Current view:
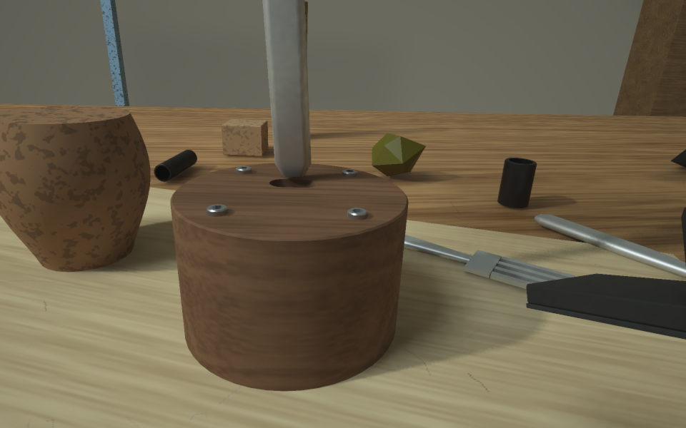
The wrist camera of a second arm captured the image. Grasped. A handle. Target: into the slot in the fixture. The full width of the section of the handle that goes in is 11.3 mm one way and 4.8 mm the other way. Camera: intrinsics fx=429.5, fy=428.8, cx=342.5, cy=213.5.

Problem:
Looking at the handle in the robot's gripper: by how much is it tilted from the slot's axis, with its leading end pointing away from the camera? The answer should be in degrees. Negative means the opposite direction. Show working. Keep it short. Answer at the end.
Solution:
If it were straight, the handle would be seen about 74° from end-on
It's seen about 72° from end-on
Its back end leans 74 - 72 = 2° closer to the camera, so its leading end points farther from the camera
So: 2
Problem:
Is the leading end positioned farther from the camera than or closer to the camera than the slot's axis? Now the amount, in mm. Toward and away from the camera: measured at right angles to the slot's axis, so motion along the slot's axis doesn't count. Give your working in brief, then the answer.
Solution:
Leading end at [293, 175], slot at [293, 183]
Gap along the axis ≈ 1.3 mm
Pushed straight in, it lands at [293, 179]
Its miss has a component of 3.9 px farther from the camera
Scale that way ≈ 0.94 px/mm
Offset = 3.9 / 0.94 = 4.1 mm
So: Farther, 4.1 mm
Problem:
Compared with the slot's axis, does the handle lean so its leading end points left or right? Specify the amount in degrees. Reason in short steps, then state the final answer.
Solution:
Leading end at [293, 175]
30 mm back along its center line: [288, 75]
If it were straight, that would be at [293, 75]
The difference has a component of 5.8 px left
At about 3.51 px/mm, that's 5.8 / 3.51 = 1.7 mm
Its back end leans asin(1.7 / 30) = 3° that way, so its leading end points right
So: Right, 3 degrees
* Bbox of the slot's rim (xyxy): [269, 179, 318, 187]
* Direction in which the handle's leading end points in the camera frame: [0.01, 0.92, 0.40]
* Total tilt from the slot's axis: 4 degrees
